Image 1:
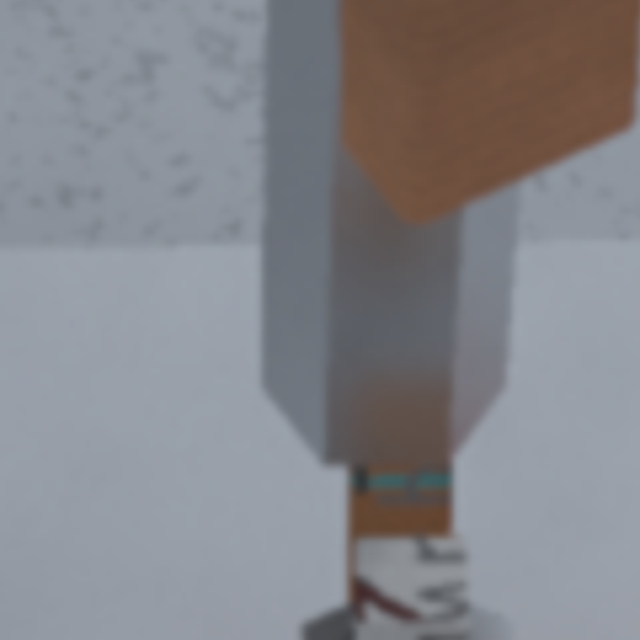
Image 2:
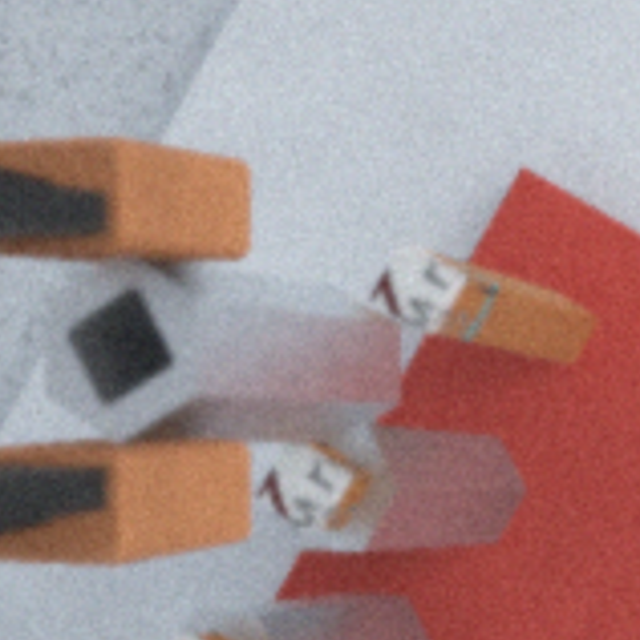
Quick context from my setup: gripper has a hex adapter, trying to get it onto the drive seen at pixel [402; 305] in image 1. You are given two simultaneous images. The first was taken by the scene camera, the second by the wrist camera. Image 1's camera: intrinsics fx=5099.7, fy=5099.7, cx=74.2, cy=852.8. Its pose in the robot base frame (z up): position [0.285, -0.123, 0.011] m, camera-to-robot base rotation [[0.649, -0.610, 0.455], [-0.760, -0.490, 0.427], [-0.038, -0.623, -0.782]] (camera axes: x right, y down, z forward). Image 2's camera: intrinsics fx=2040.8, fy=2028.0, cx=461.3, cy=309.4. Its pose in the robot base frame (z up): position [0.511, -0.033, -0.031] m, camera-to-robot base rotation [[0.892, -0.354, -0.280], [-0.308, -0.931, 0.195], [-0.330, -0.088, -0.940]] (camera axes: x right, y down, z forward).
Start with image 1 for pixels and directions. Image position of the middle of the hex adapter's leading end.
(383, 389)
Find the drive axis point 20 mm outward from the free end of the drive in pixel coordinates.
(407, 55)
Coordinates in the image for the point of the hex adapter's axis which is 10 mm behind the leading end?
(388, 269)
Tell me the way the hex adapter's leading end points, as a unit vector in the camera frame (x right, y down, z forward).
[0.02, 0.60, 0.80]
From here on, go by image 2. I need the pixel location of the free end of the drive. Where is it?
(411, 286)
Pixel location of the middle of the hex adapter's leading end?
(338, 364)
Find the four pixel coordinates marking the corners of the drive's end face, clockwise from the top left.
(401, 240), (456, 273), (422, 332), (367, 298)
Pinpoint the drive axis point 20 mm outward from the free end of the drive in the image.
(326, 262)
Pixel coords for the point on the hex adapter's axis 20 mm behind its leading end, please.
(245, 357)
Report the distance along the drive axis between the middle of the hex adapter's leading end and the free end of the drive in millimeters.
2.7 mm
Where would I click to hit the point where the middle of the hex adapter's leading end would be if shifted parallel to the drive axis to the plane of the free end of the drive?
(350, 366)
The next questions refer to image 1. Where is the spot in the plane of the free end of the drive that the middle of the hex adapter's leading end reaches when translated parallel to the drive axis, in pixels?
(382, 422)
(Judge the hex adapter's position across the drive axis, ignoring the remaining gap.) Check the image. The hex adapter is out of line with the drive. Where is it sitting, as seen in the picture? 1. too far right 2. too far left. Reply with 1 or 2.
2
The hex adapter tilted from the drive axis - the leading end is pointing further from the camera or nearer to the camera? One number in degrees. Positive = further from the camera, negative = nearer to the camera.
+1
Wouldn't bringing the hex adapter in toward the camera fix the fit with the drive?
No
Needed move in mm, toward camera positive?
-9.5 mm
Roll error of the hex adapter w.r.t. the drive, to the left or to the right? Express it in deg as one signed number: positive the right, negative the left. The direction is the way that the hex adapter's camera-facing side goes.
-30
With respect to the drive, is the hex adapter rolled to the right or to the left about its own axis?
left
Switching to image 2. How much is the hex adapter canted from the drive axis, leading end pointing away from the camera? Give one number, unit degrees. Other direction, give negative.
+1
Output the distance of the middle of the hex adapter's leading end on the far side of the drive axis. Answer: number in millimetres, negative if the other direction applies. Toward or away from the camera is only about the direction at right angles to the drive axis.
+4.3
